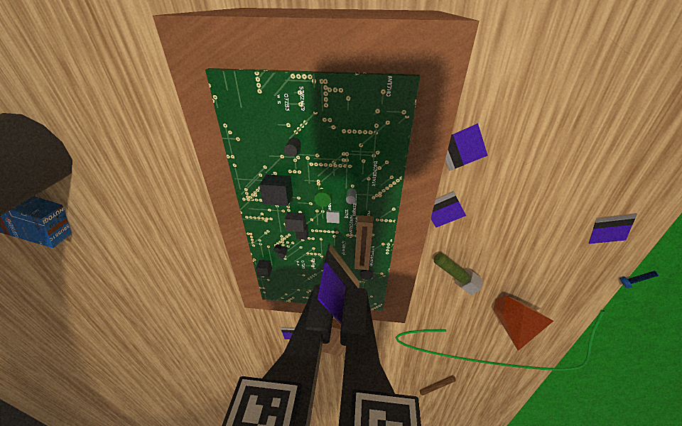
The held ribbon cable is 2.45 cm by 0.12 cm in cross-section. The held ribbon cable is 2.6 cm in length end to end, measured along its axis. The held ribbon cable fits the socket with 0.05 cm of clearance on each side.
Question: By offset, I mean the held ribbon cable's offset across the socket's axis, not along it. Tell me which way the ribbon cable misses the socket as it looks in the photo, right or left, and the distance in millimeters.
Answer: Left, 8 millimeters
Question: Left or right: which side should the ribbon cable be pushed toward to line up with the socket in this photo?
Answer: right
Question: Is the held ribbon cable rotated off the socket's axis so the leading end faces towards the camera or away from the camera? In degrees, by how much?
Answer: 0°
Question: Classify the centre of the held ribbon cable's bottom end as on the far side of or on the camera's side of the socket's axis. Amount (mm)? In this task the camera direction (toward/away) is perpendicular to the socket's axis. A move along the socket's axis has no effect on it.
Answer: 7 mm to the camera's side
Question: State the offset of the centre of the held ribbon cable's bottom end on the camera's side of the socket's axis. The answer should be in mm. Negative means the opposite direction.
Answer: 7
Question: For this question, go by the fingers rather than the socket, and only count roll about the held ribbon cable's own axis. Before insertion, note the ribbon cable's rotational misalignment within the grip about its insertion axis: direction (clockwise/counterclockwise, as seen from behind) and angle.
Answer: Counterclockwise, 30°
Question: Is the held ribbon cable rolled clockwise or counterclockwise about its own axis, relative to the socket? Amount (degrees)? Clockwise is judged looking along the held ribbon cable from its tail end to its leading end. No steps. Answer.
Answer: 30° counterclockwise
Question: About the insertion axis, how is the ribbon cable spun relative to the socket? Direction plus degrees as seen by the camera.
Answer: CCW 30°
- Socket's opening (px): (363, 247)
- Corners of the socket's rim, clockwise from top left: (362, 226), (367, 227), (363, 266), (359, 265)
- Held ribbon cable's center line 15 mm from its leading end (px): (340, 293)
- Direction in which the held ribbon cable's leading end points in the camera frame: [0.10, -0.60, 0.80]
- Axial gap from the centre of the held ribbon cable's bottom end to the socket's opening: 18 mm
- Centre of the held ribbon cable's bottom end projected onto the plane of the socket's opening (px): (348, 234)
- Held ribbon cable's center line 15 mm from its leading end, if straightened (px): (340, 293)
